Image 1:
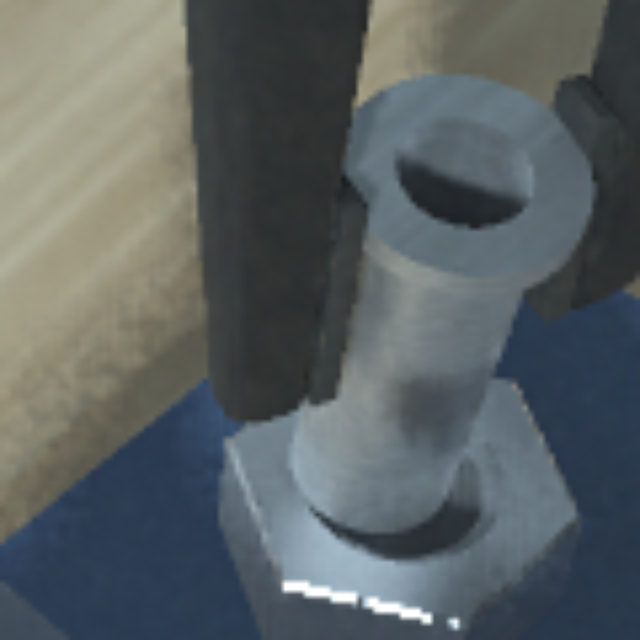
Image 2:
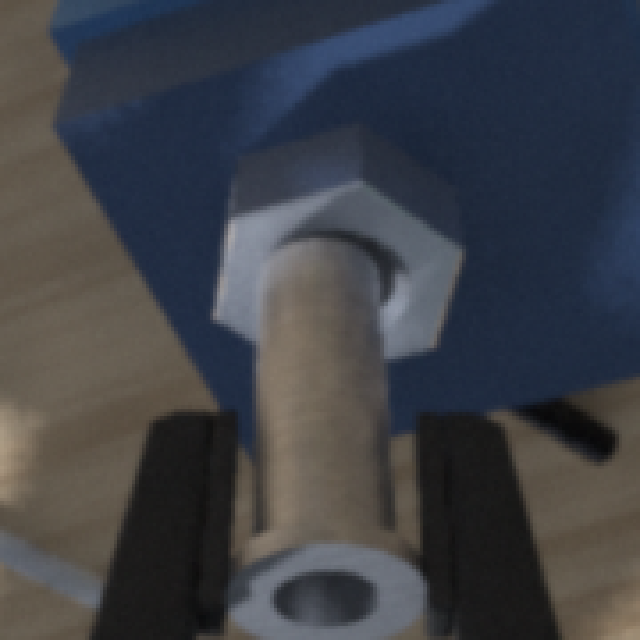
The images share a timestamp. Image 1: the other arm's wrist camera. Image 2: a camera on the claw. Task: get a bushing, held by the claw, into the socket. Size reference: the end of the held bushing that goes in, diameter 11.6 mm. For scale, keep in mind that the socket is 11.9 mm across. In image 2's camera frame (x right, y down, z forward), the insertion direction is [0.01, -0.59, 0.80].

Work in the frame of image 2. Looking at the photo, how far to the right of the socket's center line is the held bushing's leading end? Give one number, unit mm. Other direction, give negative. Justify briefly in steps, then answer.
Tip at (319, 280), socket at (336, 288)
Gap along the axis ≈ 0.8 mm
Pushed straight in, it lands at (319, 275)
Its miss has a component of 17.5 px left
Scale that way ≈ 10.36 px/mm
Offset = 17.5 / 10.36 = 1.7 mm
So: -1.7
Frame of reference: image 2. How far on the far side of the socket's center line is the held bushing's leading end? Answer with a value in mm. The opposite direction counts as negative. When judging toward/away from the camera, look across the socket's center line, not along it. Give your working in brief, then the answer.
Image 2: tip at (319, 280), socket at (336, 288)
Image 1: tip at (371, 462), socket at (402, 477)
Let g be the gap along the axis, d the offset away from image 2's camera, and s the offset to the right in image 2
s ≈ -1.7 mm
In image 2 it looks -0.7 mm out along the axis: 0.66 g + 0.75 d + 0.01 s = -0.7
In image 1 it looks 0.6 mm out along the axis: 0.6 g - 0.64 d + 0.49 s = 0.6
Solving: g = 0.7 mm, d = -1.6 mm
So: -1.6
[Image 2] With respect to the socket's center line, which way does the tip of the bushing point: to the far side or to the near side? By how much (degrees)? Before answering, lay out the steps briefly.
If it were straight, the bushing would be seen about 41° from end-on
It's seen about 47° from end-on
Its rear end leans 47 - 41 = 6° to the far side, so its tip points to the near side
So: 6° to the near side
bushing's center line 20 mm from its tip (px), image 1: (423, 301)
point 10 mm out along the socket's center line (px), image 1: (417, 391)
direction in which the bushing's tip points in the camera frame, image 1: [-0.04, 0.59, 0.81]
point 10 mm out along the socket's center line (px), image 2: (336, 361)
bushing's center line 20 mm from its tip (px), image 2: (323, 453)
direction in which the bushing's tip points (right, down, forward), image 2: [-0.02, -0.67, 0.74]
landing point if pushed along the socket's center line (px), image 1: (370, 469)
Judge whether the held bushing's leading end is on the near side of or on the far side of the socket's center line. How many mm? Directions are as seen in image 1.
0.3 mm to the far side
